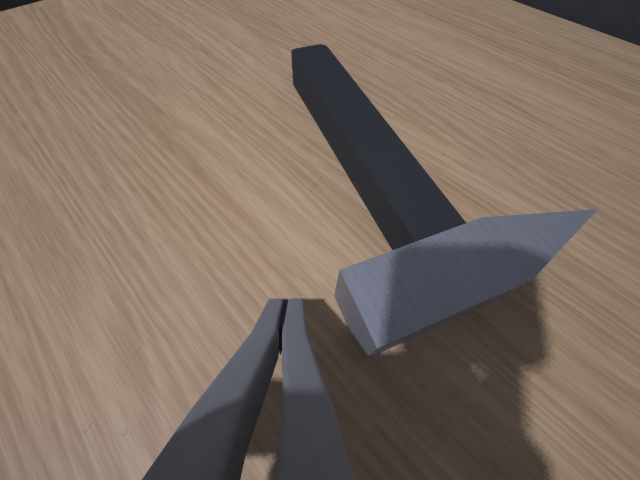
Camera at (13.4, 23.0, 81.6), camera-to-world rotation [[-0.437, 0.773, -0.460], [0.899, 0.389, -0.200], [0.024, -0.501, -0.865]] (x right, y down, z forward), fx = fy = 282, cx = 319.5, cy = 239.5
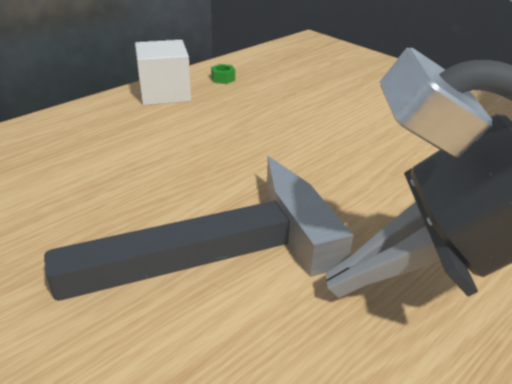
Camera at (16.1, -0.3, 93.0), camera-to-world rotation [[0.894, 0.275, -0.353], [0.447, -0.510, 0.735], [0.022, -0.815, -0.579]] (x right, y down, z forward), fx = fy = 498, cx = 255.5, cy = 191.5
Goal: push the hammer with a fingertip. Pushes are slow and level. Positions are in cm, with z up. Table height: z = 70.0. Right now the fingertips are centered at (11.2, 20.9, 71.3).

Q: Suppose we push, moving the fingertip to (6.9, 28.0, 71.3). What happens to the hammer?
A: It slides, and turns counterclockwise by about 35° (seen from above).

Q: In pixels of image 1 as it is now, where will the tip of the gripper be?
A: (502, 294)

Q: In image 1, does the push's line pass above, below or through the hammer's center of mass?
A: Below it
